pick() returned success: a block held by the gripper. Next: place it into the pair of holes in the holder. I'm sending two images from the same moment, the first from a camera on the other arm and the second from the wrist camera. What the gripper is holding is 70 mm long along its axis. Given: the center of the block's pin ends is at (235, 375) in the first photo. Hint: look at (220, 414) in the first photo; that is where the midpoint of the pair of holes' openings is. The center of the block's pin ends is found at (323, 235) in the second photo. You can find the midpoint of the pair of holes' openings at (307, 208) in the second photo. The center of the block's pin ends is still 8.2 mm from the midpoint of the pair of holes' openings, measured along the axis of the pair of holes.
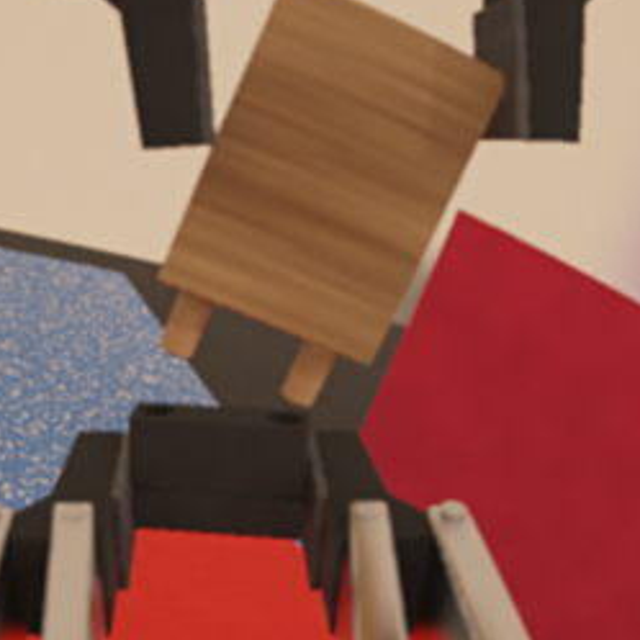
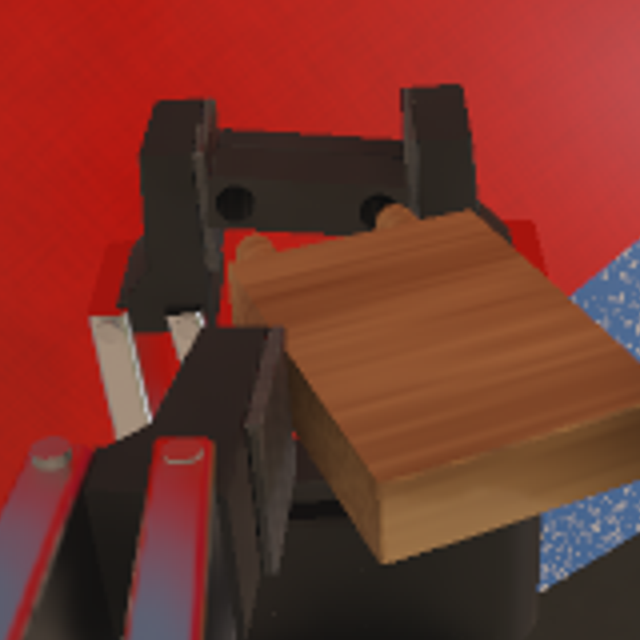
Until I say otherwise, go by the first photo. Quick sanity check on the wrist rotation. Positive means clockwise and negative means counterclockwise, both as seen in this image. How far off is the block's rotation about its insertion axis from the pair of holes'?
-7°

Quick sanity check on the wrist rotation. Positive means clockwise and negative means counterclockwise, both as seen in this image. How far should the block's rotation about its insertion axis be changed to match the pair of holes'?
7°

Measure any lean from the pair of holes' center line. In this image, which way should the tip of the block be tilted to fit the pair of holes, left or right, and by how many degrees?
Right, 21 degrees

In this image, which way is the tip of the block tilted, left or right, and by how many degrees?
Left, 21 degrees

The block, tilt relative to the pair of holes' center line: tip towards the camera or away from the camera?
away

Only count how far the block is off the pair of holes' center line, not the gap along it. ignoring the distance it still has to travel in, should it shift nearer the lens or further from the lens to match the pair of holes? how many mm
further from the lens, 1.3 mm
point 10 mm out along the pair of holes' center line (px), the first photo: (221, 364)
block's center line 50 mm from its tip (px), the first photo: (349, 125)
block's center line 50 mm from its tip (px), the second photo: (460, 394)
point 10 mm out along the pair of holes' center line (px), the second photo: (306, 233)
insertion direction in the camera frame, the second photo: [-0.09, -0.49, 0.87]
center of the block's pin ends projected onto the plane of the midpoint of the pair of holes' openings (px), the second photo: (323, 214)
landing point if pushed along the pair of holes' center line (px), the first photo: (234, 417)
